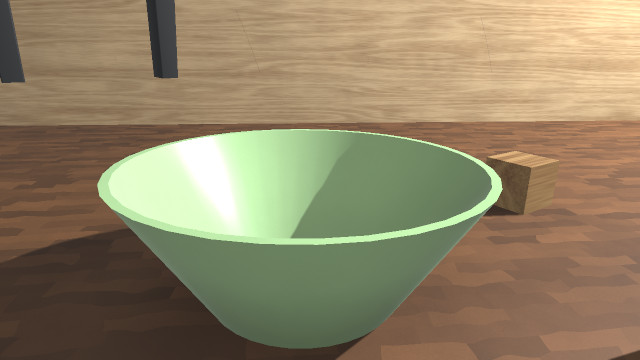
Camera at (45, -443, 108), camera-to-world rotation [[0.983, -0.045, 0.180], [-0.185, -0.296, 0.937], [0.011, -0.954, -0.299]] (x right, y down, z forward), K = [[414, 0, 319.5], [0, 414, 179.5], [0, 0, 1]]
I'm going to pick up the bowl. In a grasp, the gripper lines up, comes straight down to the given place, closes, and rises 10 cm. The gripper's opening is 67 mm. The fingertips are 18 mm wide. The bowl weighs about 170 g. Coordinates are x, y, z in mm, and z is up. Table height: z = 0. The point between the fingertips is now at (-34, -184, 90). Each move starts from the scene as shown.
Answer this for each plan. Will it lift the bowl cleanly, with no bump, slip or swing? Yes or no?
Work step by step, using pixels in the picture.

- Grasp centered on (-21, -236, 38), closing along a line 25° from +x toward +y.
Open fingertips: (25, 209) and (176, 183)
Their height above the table: 38 mm
Way in: a finger hits the bowl at (188, 139).
Answer: No

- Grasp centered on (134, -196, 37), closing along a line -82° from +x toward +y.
Open fingertips: (362, 153) and (410, 179)
Their height above the table: 37 mm
Way in: a finger hits the bowl at (428, 142).
Answer: No
